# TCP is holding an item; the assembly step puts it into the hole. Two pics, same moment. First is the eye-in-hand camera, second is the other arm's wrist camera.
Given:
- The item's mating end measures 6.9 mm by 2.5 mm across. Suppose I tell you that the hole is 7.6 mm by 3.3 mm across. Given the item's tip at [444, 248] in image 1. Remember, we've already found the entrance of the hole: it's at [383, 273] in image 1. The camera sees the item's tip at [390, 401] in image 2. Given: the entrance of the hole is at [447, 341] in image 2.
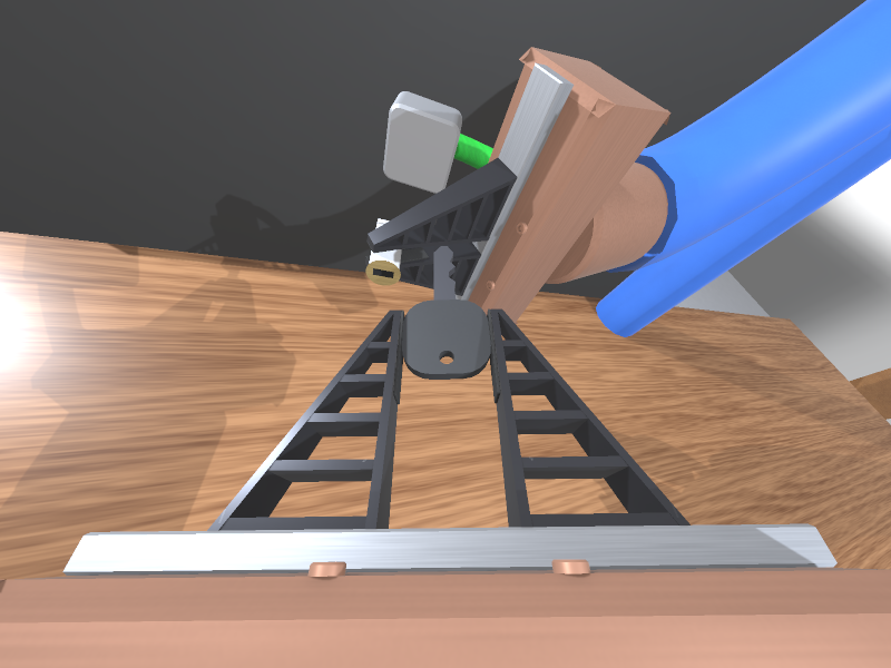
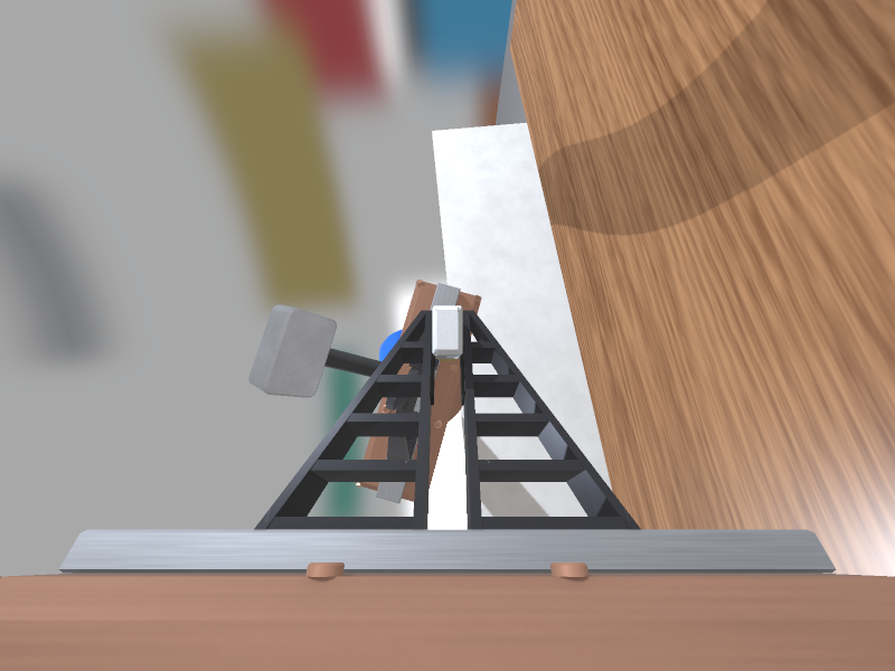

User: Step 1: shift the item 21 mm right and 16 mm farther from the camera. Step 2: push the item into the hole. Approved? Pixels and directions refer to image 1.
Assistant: No. That move goes the wrong way. Swing the item's tail end 3° closer to the camera, pivoting on its tip. Roll it 16° clockwise, as seen from its tail end. Move the item 21 mm left and 16 mm farther from the camera. Then guide it straight in.
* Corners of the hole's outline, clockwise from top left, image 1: [373, 268], [394, 272], [393, 278], [372, 274]
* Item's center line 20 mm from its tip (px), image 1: [445, 294]
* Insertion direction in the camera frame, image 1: [-0.01, -0.81, 0.58]
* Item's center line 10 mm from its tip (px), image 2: [397, 399]
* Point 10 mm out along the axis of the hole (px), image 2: [447, 344]
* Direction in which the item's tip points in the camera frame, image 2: [-0.06, -0.14, -0.99]
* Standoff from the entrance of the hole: 2 mm
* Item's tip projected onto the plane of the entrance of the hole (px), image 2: [389, 401]
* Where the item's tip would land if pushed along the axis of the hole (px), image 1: [444, 245]
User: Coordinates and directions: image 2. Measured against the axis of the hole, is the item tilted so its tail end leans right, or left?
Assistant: Right
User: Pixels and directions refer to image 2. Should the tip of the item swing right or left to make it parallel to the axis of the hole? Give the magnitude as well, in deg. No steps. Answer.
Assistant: 3° right
